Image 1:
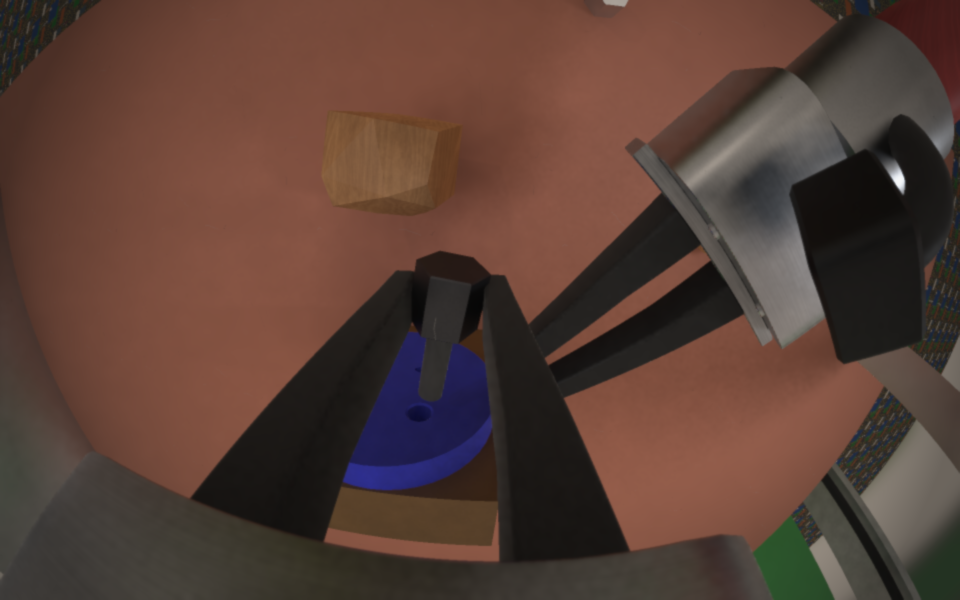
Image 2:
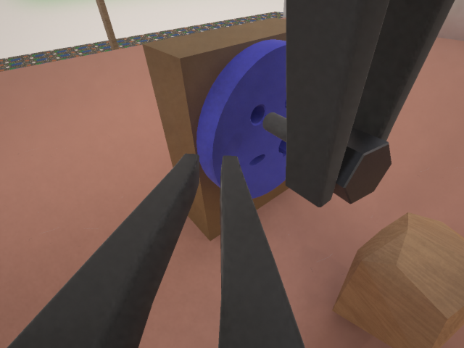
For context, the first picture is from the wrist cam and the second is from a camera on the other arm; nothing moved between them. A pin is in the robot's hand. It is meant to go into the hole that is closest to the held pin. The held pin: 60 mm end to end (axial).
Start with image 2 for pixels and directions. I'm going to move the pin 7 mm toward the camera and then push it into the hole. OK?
No. That move goes the wrong way. Tilt the pin's rear end 10° away from the camera, pivoting on its tip. Move the pin 7 mm away from the camera. Then push it straight in.
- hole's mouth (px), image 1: (419, 411)
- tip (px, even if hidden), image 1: (429, 395)
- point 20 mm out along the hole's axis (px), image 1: (417, 377)
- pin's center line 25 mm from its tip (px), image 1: (438, 349)
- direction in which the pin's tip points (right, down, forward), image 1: [-0.21, 0.85, 0.48]
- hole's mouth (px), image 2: (258, 115)
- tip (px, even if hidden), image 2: (268, 120)
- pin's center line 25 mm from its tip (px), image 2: (301, 138)
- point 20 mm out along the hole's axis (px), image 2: (284, 127)
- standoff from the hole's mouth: 14 mm
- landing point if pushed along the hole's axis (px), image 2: (251, 112)
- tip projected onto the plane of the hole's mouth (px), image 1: (430, 418)
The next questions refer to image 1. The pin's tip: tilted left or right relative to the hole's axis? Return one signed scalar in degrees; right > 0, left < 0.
-8
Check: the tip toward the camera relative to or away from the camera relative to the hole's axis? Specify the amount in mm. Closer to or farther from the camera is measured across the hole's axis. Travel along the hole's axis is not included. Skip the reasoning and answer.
5 mm toward
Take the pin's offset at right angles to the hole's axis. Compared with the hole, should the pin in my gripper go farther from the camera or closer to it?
It should go farther from the camera.
